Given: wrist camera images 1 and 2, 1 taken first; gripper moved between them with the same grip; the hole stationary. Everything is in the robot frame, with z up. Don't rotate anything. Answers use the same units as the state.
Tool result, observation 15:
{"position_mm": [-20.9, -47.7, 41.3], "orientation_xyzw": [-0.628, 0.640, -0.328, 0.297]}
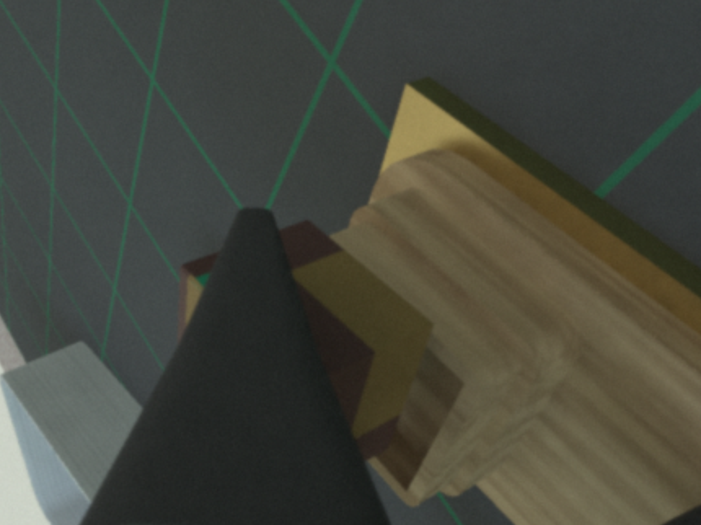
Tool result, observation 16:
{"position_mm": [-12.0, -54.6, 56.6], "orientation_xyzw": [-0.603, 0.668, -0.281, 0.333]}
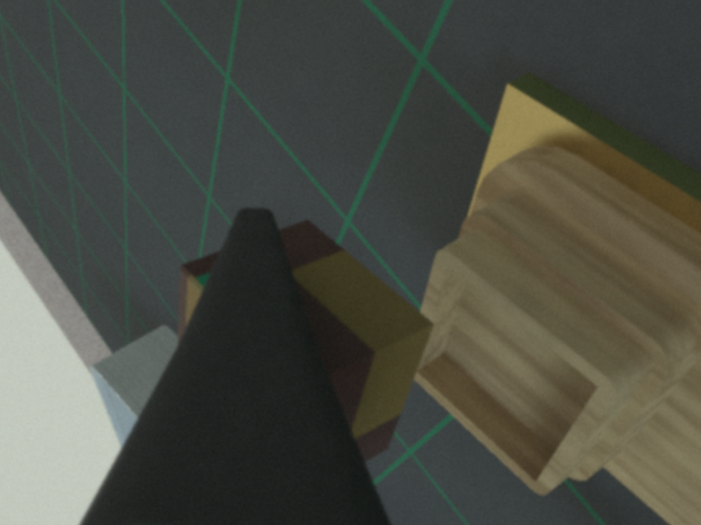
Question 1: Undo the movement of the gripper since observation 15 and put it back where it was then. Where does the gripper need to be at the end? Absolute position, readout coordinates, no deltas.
[-20.9, -47.7, 41.3]

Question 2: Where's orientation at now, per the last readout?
[-0.603, 0.668, -0.281, 0.333]

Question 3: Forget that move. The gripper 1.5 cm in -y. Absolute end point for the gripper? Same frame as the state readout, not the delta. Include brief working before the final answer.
Now at [-12.0, -54.6, 56.6]
Move by [0.0, -15.0, 0.0]
x: -12.0 + 0.0 = -12.0
y: -54.6 - 15.0 = -69.6
z: 56.6 + 0.0 = 56.6
Final answer: [-12.0, -69.6, 56.6]
